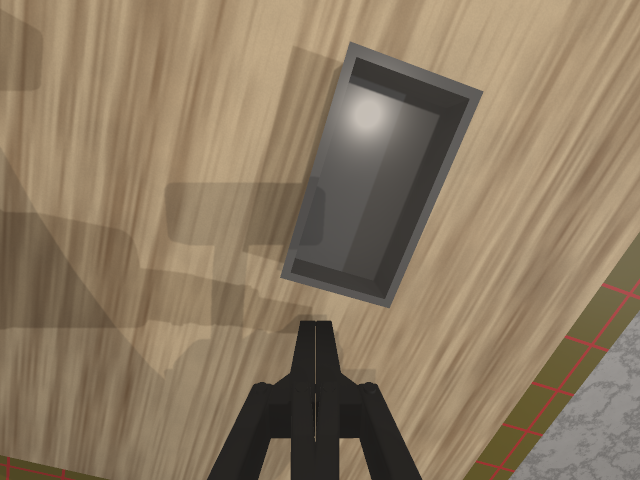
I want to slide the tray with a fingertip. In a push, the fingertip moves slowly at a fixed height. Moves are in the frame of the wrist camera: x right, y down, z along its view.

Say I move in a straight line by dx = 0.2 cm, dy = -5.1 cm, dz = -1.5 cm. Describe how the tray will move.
It slides, and turns clockwise by about 10° (seen from above).

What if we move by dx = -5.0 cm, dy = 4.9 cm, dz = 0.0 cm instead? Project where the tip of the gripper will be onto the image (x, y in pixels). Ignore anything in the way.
(224, 423)
